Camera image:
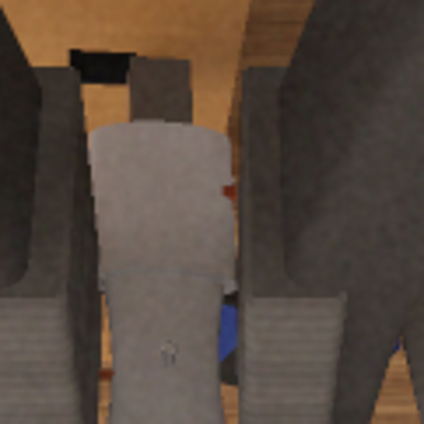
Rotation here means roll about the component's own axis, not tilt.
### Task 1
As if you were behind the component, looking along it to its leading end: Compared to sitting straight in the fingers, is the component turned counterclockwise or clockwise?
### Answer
clockwise

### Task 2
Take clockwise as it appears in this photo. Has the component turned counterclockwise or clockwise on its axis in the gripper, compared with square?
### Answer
clockwise
